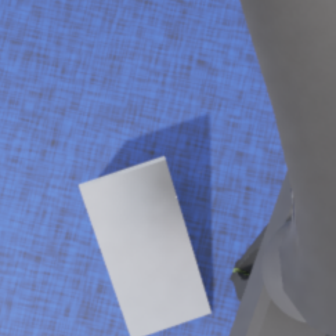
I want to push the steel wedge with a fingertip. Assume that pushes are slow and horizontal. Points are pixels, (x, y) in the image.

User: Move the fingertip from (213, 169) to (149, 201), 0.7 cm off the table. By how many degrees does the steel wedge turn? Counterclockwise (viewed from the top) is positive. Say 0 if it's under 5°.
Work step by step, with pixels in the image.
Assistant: In the image, it goes mostly left.
The center of mass is at (139, 230).
The push's line passes above the center of mass.
Pushing left, above the center of mass, turns it counterclockwise.
Answer: 23
